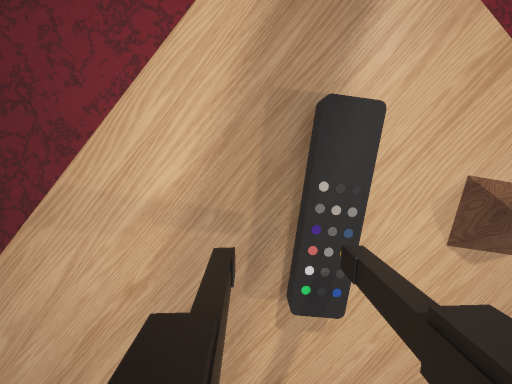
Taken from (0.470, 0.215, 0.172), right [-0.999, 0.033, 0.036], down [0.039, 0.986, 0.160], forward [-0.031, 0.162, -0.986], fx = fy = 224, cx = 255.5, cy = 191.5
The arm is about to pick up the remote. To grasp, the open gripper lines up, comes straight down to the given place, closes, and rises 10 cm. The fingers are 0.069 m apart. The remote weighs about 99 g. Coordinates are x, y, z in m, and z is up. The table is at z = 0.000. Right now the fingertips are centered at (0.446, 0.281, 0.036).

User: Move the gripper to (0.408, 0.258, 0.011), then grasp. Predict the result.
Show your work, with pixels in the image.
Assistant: Open fingertips: (285, 212) and (376, 211)
Their height above the table: 0.011 m
Way in: clear.
The fingers overlap it by 0.007 m from their tips.
Width at the pads: 0.045 m
Once gripped, the pads press on it about 5° from head-on.
Weight: about 99 g
Center of mass: (330, 212), 0.002 m horizontally from the middle of where it's gripped
The pads can hold that.
Answer: It's held firmly, and lifts cleanly.

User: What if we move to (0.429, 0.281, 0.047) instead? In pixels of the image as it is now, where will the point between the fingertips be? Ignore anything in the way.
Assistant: (318, 264)

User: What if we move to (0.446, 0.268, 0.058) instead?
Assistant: (295, 253)

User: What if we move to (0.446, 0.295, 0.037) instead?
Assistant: (289, 278)
